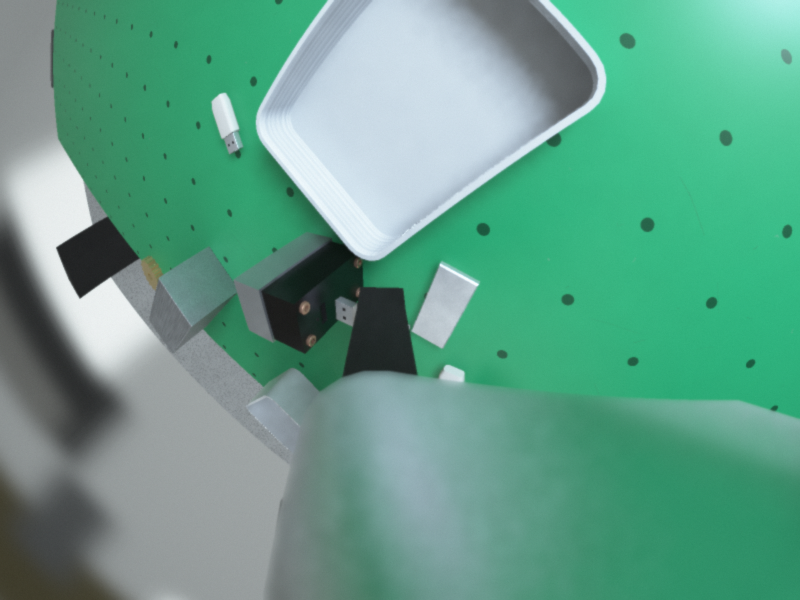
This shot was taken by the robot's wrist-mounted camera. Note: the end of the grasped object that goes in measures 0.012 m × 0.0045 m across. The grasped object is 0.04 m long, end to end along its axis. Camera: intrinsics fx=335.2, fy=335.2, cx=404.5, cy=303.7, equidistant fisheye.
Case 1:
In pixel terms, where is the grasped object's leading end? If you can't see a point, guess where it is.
[338, 307]

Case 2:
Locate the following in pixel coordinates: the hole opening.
[323, 313]

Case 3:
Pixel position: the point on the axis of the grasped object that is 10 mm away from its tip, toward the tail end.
[353, 314]

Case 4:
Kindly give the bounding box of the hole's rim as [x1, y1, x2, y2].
[319, 301, 327, 325]

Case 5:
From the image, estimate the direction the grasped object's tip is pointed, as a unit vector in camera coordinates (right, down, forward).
[-0.86, -0.33, 0.39]

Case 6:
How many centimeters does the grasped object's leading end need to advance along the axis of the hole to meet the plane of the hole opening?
0.64 cm

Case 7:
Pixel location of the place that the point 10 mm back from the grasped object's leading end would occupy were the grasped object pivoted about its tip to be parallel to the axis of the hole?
[354, 313]

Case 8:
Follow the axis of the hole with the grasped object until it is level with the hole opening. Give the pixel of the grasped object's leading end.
[328, 304]

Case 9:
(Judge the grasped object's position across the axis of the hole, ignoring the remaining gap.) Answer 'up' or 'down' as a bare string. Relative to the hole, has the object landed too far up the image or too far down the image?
up

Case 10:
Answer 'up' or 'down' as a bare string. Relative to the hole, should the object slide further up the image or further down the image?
down

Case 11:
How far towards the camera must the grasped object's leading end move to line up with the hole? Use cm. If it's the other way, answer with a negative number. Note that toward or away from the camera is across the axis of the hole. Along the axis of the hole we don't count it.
0.16

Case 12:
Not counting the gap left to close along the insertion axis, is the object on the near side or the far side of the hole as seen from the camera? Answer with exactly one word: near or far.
far

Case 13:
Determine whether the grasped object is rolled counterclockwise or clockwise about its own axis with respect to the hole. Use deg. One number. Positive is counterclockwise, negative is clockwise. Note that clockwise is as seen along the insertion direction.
-3.1

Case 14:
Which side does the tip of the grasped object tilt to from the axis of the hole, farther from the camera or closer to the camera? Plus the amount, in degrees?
Farther, 3.7 degrees

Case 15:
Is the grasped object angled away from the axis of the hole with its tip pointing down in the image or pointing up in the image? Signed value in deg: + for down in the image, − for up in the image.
-3.5

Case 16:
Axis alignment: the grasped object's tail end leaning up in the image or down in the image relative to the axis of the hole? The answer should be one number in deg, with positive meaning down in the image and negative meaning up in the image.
3.5

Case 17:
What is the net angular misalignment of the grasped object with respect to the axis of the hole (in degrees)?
5.0 degrees
